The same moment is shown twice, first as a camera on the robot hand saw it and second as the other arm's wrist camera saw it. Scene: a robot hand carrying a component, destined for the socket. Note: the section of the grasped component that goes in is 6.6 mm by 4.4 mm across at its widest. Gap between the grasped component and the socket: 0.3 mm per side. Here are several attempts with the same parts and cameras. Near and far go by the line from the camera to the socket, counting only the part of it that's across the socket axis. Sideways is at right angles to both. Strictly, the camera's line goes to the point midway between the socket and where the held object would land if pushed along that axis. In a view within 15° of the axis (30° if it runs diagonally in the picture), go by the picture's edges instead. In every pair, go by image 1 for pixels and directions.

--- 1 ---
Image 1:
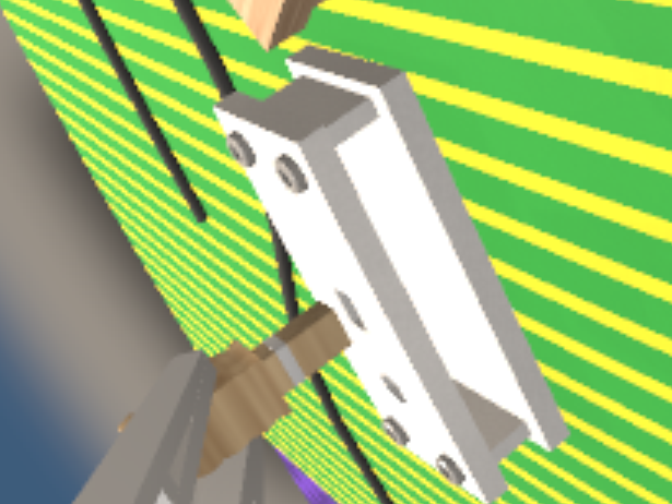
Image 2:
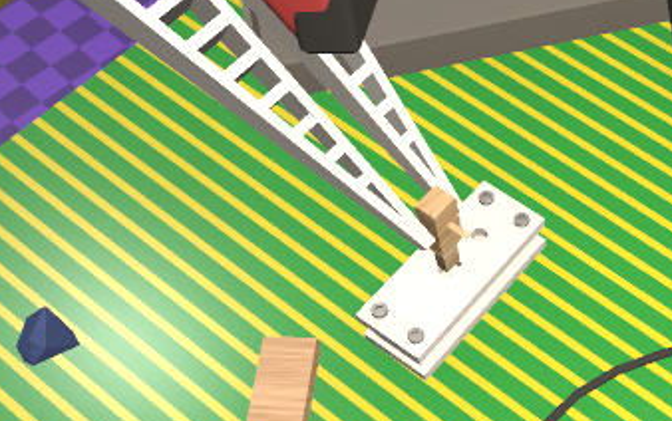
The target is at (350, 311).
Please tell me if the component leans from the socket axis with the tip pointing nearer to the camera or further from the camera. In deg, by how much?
0°
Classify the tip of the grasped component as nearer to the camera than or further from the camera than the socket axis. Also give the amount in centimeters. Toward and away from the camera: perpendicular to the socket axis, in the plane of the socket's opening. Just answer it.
0.00 cm
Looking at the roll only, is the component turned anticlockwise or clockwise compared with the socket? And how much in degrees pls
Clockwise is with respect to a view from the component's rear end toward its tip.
0°
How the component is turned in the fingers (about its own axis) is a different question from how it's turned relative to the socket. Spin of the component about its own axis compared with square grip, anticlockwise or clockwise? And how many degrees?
0°

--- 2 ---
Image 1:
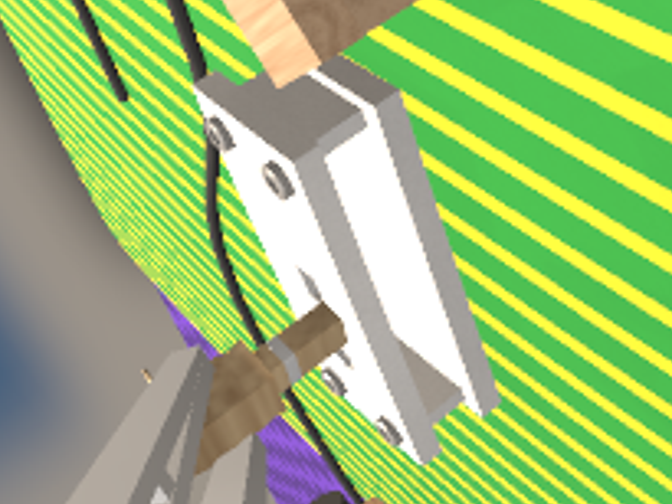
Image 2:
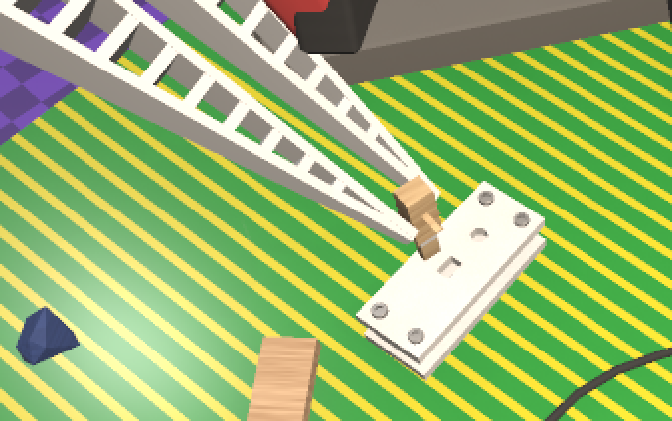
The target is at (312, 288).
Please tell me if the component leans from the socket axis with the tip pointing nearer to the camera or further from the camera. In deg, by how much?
0°
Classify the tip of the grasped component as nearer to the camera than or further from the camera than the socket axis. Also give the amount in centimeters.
nearer, 0.58 cm
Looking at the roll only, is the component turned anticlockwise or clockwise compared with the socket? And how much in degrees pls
clockwise, 14°
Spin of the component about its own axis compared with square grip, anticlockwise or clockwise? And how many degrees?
clockwise, 28°

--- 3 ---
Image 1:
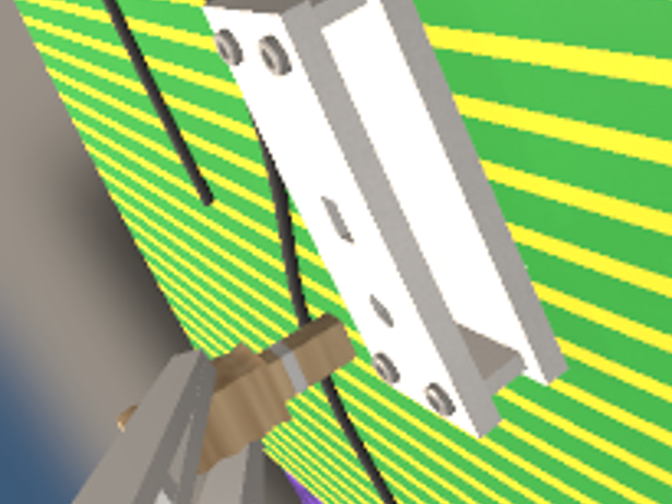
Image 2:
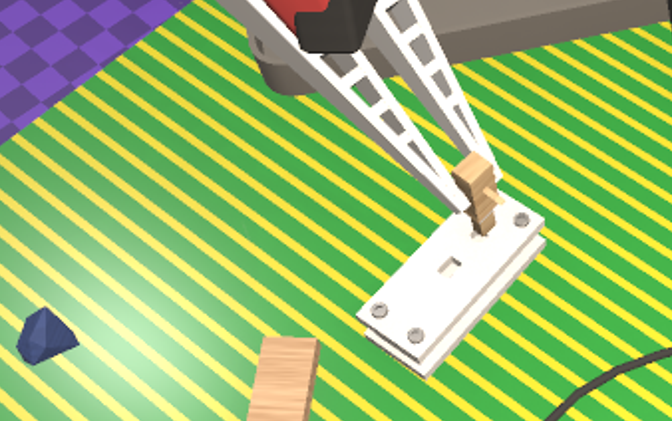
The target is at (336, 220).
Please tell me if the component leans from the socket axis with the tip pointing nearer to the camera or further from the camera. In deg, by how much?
further, 1°
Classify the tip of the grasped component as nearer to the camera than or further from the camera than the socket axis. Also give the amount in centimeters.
further, 0.94 cm
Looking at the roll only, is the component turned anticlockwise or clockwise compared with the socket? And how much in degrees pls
clockwise, 4°
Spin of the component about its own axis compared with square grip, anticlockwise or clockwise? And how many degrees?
0°

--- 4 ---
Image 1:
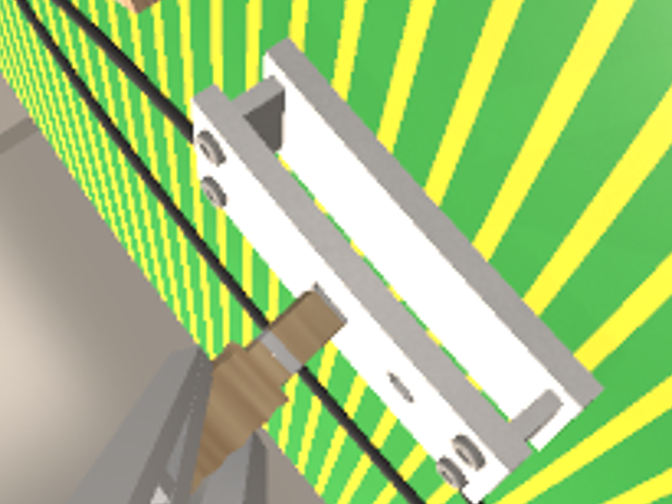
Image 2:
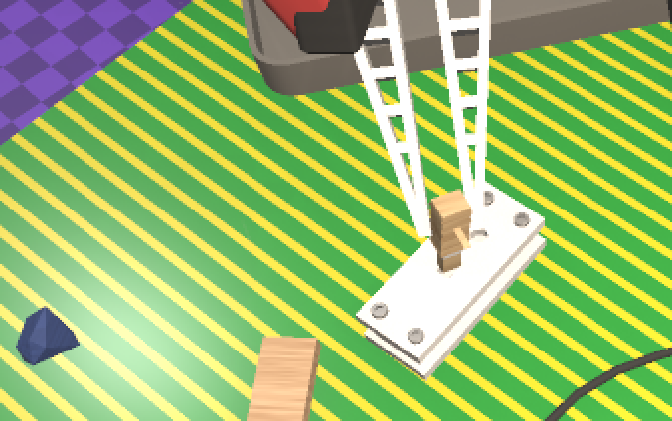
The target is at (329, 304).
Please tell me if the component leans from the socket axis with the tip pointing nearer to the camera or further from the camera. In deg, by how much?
nearer, 4°
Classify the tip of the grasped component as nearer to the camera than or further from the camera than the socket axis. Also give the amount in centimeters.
nearer, 0.03 cm
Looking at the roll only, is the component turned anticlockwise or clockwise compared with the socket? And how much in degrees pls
clockwise, 24°
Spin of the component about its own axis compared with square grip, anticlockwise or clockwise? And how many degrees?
anticlockwise, 21°

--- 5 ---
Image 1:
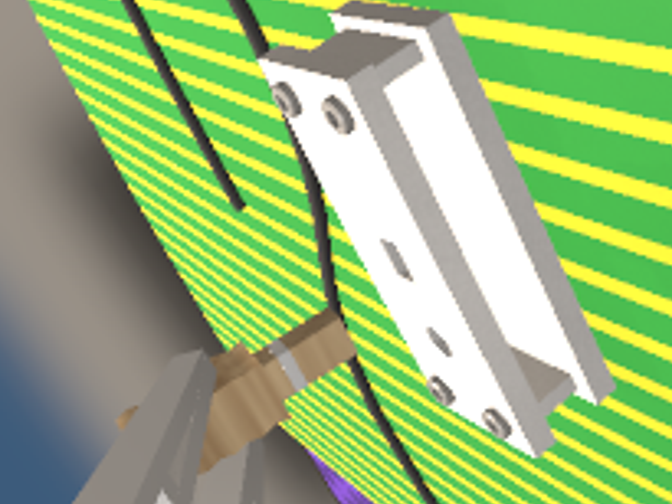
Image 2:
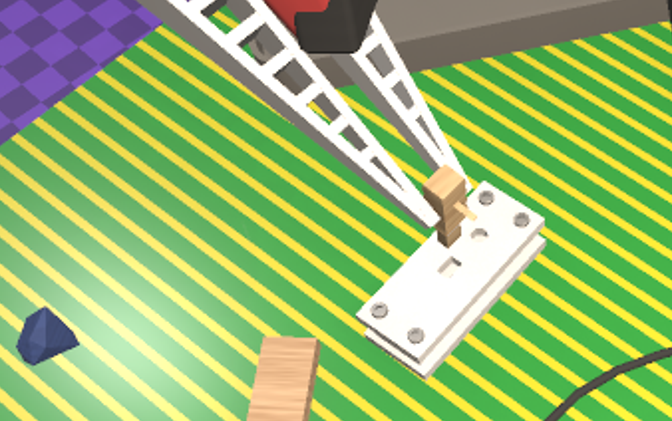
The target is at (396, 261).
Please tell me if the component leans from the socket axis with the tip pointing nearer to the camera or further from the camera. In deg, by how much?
nearer, 5°
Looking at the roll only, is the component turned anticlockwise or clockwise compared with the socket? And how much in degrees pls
clockwise, 2°
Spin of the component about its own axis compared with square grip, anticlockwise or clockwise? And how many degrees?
0°
